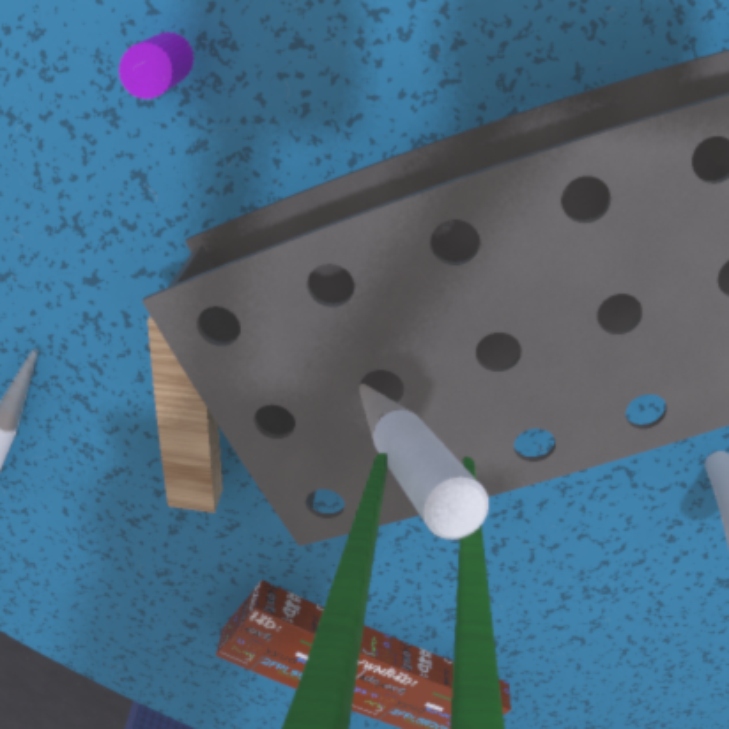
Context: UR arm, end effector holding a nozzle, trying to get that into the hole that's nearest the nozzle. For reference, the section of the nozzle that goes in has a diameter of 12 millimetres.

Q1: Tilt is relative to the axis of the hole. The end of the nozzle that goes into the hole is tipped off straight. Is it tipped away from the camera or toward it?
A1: away
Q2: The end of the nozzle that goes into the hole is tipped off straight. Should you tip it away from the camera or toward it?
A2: toward
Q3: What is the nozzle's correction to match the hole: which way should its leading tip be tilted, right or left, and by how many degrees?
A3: Right, 14 degrees
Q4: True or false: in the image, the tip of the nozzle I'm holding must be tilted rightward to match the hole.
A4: True
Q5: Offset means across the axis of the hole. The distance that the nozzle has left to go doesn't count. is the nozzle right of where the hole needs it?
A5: no
